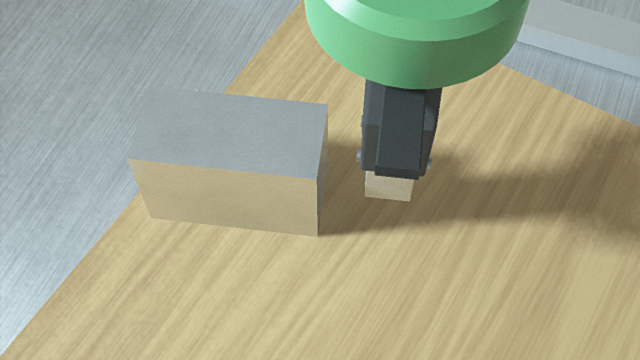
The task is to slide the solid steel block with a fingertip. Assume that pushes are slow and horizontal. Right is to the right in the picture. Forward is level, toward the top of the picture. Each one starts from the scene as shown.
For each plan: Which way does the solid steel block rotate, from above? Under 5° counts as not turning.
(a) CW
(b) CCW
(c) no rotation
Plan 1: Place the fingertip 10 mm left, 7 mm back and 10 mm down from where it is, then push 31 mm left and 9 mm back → a
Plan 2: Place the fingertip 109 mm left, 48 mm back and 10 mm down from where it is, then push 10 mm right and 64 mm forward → a
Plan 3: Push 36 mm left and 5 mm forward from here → c
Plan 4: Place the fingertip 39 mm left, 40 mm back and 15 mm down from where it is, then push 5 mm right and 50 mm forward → b
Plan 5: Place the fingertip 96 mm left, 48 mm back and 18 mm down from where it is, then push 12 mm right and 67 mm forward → a
